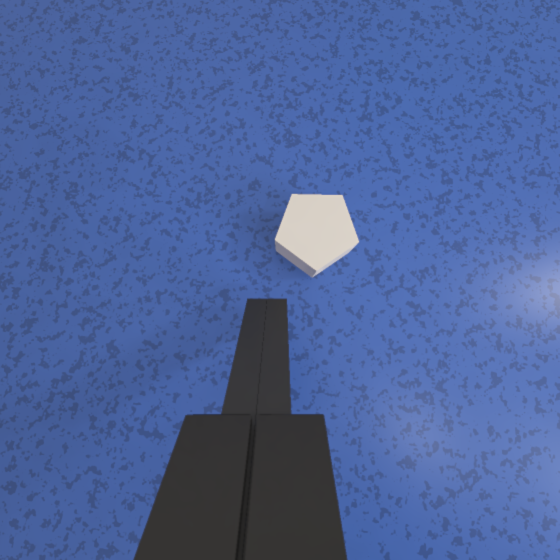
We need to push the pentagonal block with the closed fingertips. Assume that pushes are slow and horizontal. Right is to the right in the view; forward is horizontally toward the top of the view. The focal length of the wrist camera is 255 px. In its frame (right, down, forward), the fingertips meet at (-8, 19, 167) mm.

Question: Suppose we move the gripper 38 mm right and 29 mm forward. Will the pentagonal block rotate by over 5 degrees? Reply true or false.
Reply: true

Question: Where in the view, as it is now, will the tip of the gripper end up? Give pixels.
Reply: (324, 265)

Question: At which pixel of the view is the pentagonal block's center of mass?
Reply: (314, 234)

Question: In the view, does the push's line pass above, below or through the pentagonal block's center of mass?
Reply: Below it

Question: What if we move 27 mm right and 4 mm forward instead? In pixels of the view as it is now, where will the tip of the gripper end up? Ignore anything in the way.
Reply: (308, 303)

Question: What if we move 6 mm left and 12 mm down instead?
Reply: (259, 310)
